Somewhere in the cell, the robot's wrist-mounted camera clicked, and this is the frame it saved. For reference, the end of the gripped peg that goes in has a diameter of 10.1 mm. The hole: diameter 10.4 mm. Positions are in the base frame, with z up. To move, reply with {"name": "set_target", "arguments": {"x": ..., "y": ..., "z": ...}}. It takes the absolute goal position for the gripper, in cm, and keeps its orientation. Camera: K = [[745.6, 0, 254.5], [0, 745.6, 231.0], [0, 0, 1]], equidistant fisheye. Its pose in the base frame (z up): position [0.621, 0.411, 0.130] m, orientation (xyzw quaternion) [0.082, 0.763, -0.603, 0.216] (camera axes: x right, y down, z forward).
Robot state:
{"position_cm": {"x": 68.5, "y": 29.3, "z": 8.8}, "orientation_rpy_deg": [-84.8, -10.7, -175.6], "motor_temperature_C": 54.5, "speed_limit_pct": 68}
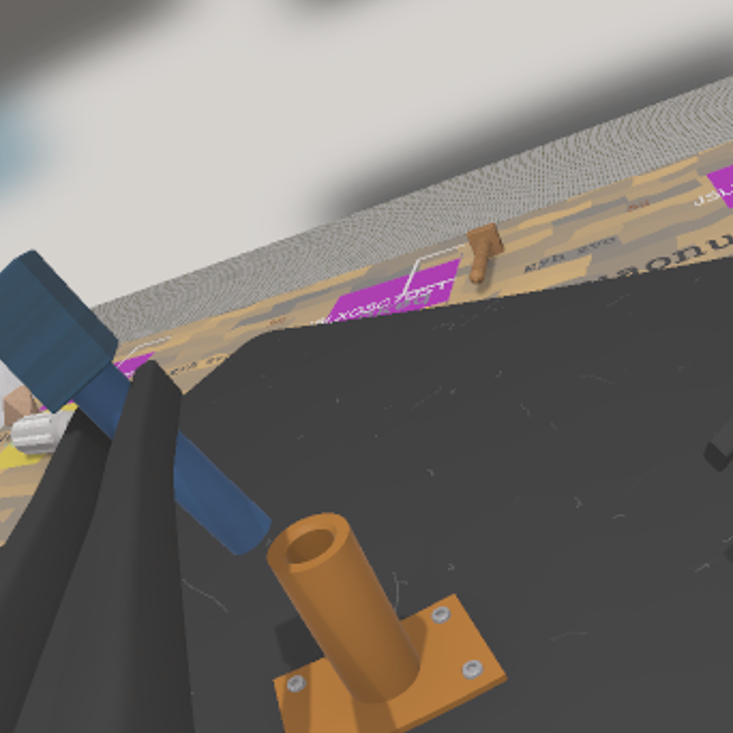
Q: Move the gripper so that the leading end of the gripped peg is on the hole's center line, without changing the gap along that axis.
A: {"name": "set_target", "arguments": {"x": 67.7, "y": 28.9, "z": 8.8}}
